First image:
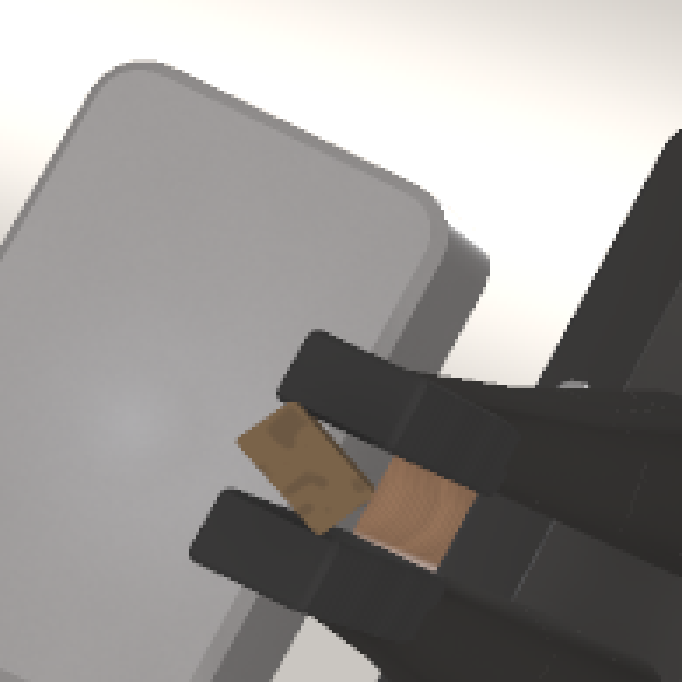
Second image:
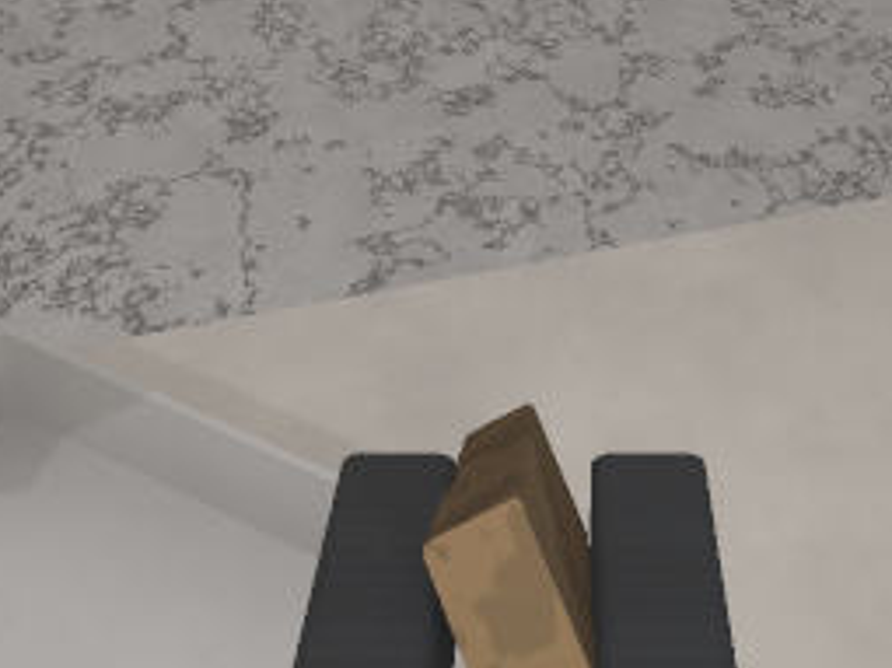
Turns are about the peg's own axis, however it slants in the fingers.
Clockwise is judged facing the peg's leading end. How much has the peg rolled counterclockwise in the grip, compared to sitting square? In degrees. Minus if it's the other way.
-25

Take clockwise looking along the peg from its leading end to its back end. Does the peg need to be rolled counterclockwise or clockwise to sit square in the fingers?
counterclockwise

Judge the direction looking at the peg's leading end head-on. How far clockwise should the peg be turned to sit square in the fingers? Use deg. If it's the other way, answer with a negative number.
-25
